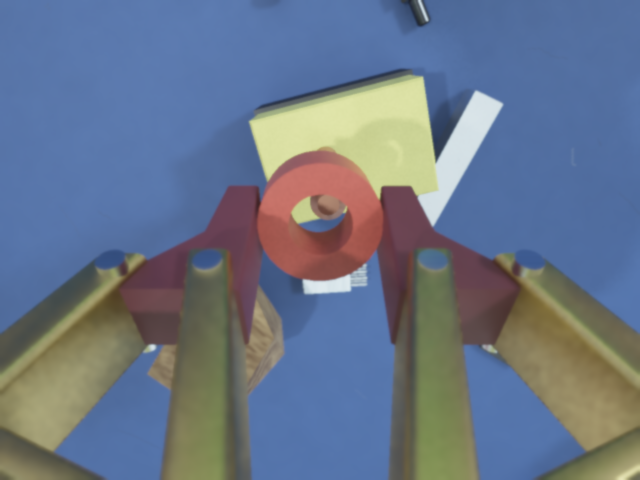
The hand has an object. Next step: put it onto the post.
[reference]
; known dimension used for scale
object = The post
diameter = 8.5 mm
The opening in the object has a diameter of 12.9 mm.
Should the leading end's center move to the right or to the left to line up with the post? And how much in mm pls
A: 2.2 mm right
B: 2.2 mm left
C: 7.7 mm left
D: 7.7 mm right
A
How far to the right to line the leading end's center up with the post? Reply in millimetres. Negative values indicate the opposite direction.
2.2
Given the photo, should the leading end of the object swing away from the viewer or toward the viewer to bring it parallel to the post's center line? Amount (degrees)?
0 degrees
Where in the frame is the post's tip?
[328, 204]
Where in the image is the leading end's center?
[318, 205]
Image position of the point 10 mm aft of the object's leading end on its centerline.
[320, 220]
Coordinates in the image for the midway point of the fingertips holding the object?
[320, 214]
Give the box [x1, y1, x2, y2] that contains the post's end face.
[317, 194, 339, 215]
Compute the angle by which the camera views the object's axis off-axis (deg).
18
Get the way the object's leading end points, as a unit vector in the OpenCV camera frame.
[-0.04, -0.39, 0.92]
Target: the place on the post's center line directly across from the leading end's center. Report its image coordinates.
[328, 205]
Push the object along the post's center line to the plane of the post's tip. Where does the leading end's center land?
[318, 204]
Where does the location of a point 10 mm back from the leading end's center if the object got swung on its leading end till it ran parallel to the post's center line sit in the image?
[318, 220]
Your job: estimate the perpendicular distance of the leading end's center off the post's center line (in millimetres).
2.2
